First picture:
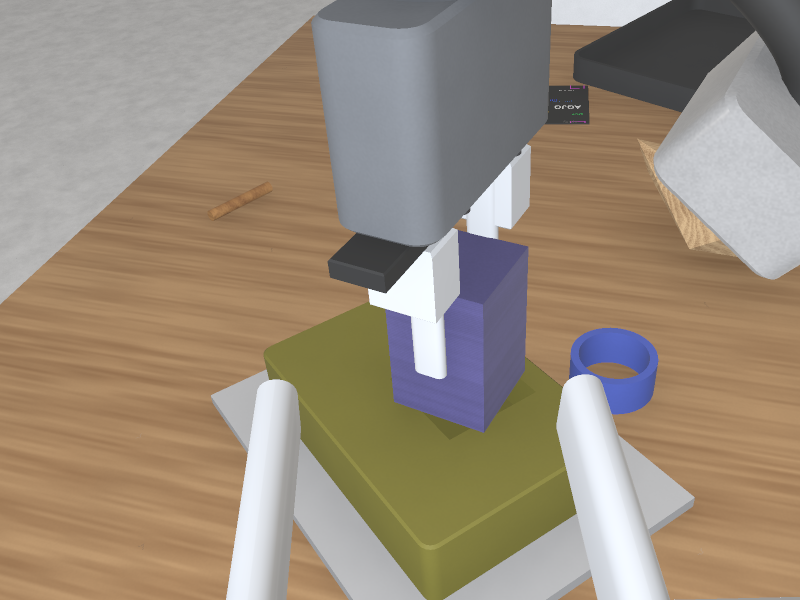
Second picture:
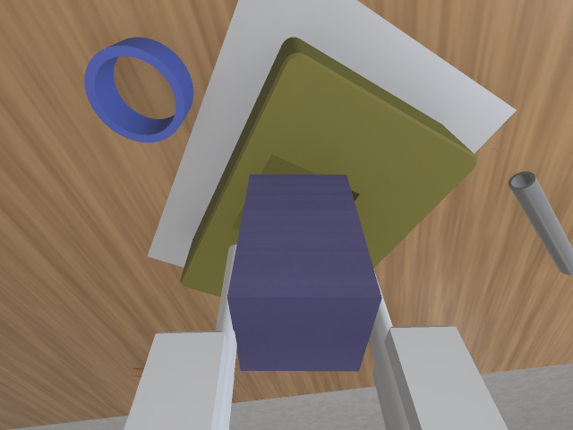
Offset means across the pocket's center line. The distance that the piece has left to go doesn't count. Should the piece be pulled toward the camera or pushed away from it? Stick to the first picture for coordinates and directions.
pushed

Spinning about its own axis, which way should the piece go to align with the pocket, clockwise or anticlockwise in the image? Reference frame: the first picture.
It should go clockwise.

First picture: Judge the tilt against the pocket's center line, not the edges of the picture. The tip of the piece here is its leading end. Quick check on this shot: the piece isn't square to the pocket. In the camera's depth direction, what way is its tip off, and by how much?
Toward the camera, 2°

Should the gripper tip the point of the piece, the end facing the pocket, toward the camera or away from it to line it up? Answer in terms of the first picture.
Away from it
